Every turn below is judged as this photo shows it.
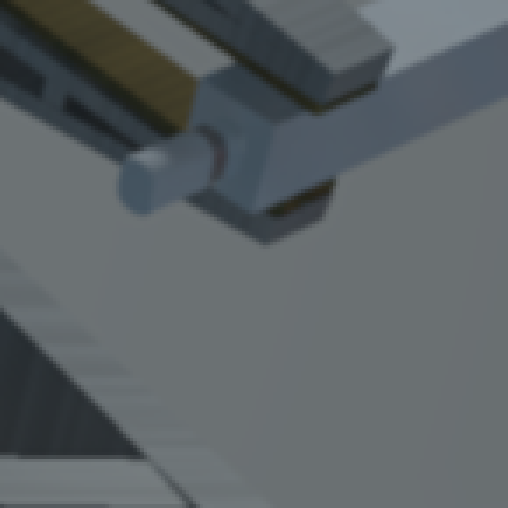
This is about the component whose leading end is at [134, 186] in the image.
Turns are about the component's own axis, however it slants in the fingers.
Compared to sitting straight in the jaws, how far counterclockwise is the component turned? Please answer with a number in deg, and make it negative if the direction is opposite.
5
